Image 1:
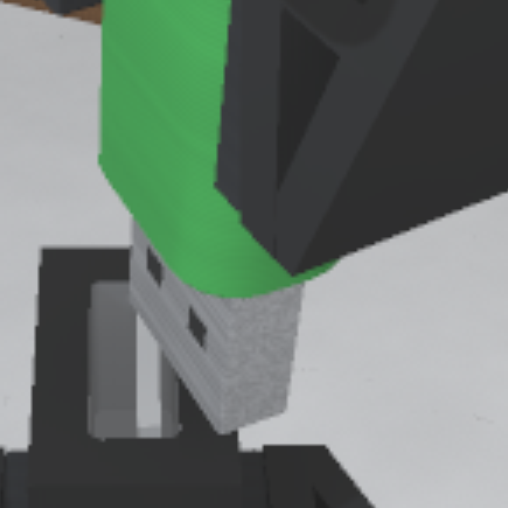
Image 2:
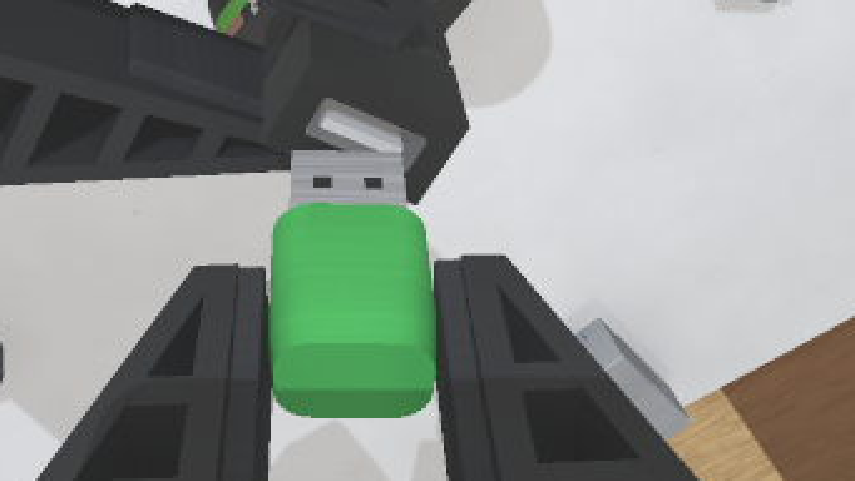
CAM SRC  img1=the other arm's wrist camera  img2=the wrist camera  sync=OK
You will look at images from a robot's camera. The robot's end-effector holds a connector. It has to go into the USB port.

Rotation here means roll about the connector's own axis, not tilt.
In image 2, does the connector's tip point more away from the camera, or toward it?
away

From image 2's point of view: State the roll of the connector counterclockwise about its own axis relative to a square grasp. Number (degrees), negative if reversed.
-4

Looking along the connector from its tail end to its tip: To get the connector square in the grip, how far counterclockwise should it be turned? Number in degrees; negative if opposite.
4

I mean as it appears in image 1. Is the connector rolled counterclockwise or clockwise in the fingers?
clockwise
